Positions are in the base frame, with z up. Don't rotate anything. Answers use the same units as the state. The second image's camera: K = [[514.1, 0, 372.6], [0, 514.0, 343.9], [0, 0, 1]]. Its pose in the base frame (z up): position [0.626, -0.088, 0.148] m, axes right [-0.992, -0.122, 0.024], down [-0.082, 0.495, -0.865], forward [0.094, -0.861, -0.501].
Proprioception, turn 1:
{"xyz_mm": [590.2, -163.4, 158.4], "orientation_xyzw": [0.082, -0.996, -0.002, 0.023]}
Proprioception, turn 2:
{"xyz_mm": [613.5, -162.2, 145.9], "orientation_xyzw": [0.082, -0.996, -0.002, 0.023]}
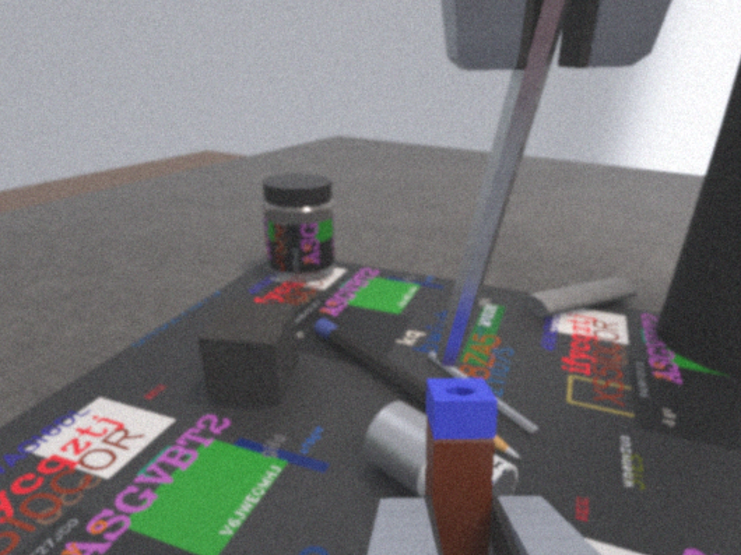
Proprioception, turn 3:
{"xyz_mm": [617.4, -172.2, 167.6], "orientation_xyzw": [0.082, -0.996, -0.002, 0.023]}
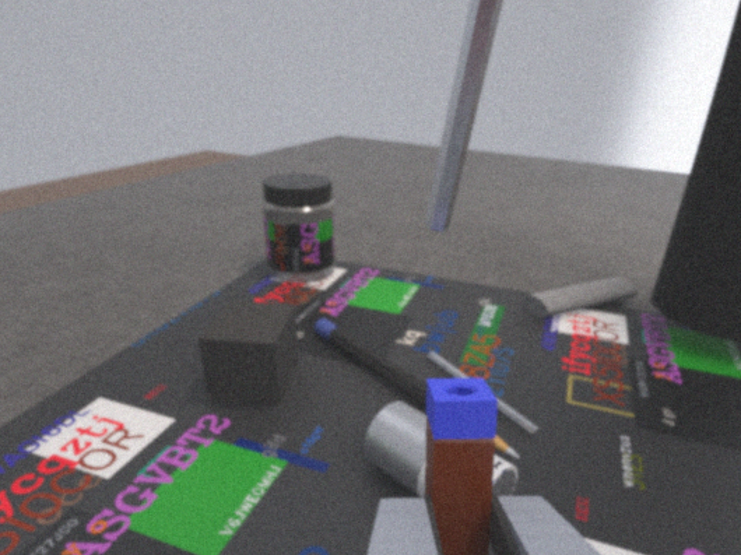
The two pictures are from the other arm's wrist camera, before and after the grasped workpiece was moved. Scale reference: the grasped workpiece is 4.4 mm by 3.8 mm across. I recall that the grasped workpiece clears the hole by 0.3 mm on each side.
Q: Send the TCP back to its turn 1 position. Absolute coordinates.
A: [590.2, -163.4, 158.4]

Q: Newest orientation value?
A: [0.082, -0.996, -0.002, 0.023]

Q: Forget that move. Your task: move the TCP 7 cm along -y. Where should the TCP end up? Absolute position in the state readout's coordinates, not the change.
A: [617.4, -242.2, 167.6]
